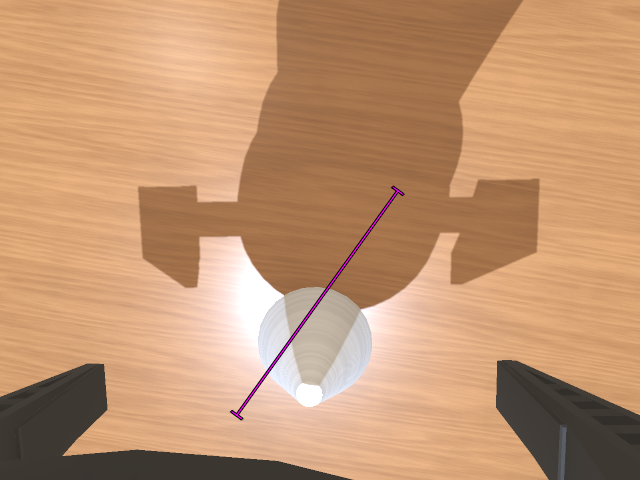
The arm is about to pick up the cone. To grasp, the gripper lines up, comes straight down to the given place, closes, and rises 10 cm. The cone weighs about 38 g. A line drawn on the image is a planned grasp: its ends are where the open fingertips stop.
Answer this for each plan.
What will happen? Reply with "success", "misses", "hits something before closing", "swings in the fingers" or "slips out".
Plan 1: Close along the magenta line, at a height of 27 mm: slips out
